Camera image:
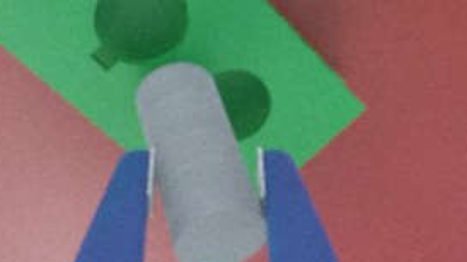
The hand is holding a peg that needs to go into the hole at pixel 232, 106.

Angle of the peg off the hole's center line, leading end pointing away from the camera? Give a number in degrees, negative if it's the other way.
-22
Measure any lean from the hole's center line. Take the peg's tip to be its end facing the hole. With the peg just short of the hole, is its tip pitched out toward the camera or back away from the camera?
Out toward the camera
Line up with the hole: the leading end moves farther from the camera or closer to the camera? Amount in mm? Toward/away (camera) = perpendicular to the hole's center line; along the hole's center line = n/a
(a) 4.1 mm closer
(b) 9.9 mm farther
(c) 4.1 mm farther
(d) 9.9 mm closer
b
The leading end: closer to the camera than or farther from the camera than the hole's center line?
closer
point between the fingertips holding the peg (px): (206, 159)
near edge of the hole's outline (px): (221, 71)
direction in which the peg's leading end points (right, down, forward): [-0.23, -0.69, 0.69]
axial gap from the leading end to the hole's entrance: 4.4 mm
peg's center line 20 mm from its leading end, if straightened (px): (183, 126)
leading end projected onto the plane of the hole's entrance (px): (174, 88)
